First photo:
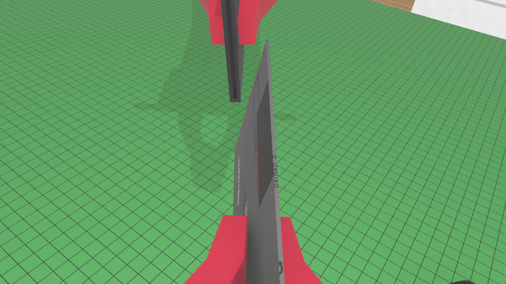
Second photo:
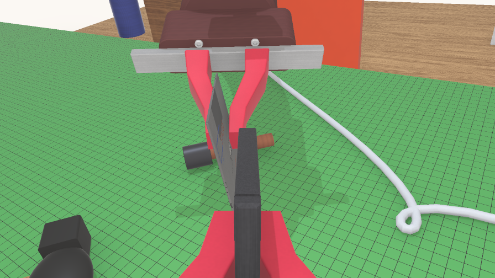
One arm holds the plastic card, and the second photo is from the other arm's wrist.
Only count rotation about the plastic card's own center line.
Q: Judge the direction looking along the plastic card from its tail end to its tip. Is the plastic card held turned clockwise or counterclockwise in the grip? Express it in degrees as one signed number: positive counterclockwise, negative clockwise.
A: -12
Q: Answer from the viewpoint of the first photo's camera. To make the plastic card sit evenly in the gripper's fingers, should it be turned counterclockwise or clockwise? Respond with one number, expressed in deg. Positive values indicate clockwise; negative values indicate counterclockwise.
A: -12
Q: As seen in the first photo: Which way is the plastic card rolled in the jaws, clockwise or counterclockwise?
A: clockwise
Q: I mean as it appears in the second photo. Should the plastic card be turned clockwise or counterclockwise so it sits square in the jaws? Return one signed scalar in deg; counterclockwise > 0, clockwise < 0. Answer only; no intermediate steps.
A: -12
